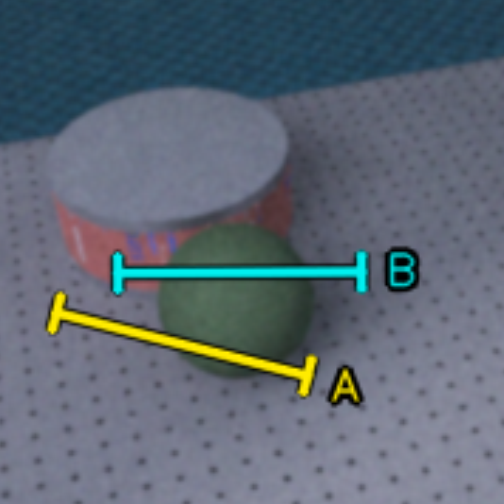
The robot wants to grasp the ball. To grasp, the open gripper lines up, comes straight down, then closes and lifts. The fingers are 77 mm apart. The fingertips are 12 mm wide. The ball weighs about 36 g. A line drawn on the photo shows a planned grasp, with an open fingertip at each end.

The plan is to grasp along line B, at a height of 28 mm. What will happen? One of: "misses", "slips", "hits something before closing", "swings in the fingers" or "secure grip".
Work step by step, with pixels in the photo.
Open fingertips: [117, 273] and [361, 271]
Way in: clear.
The fingers overlap it by 20 mm from their tips.
Width at the pads: 45 mm
Once gripped, the pads press on it about 15° from head-on.
Weight: about 36 g
Center of mass: [236, 300], 9 mm horizontally from the middle of where it's gripped
The pads can hold that.
Answer: secure grip
